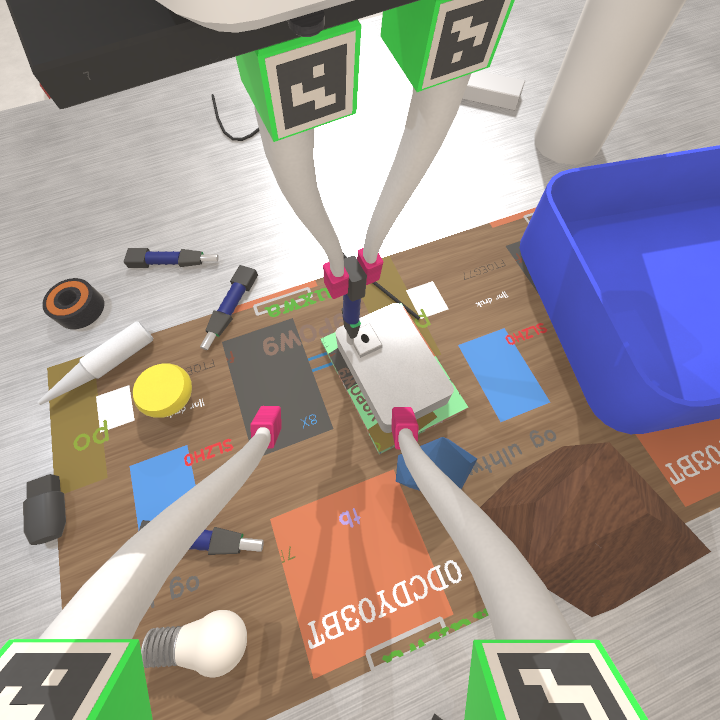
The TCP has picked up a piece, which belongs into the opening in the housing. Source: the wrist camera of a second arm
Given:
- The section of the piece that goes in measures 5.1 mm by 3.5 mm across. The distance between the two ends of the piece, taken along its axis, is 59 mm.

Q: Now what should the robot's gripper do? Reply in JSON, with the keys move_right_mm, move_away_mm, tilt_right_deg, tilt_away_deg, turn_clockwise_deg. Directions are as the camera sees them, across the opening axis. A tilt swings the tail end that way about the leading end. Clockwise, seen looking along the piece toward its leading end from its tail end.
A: {"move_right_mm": 7.8, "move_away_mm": 2.0, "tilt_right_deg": -4, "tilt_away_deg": -1, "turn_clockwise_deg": 0}
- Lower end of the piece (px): (350, 341)
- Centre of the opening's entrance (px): (365, 338)
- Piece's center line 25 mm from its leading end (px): (351, 315)
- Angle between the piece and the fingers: 10°
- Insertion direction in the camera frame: [0.03, 0.42, 0.91]
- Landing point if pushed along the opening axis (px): (350, 342)
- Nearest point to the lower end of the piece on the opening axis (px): (364, 336)
